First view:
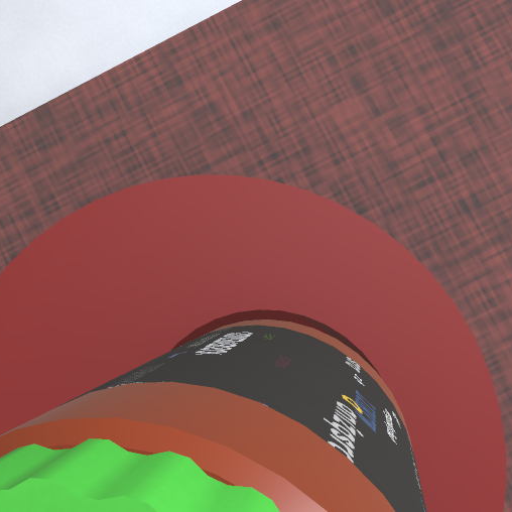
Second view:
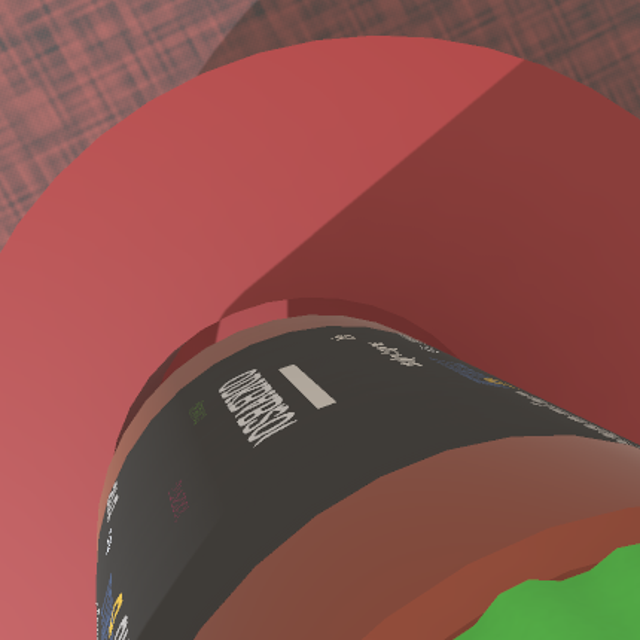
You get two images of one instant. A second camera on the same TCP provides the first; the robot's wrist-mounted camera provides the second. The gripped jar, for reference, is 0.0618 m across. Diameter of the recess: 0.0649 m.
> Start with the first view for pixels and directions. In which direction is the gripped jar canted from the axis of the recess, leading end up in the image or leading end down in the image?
up
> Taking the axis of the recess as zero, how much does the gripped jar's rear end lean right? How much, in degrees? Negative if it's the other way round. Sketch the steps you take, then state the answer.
Leading end at (270, 449)
30 mm back along its center line: (250, 490)
If it were straight, that would be at (292, 487)
The difference has a component of 41.3 px left
At about 5.21 px/mm, that's 41.3 / 5.21 = 7.9 mm
Its rear end leans asin(7.9 / 30) = 15° that way, so its leading end points right
So: -15
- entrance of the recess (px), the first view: (266, 439)
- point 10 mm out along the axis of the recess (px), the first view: (271, 449)
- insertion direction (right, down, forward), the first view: [0.08, 0.06, 0.99]
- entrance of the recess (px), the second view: (314, 490)
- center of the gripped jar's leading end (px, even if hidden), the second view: (310, 508)
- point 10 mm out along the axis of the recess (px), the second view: (309, 511)
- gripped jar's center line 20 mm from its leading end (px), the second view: (338, 549)
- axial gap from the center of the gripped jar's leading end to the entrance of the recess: 9.2 mm
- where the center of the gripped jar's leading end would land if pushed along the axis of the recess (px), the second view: (315, 489)
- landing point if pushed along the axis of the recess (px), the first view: (265, 440)
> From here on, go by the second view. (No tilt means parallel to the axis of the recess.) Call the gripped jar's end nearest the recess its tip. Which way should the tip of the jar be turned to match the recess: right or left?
Right
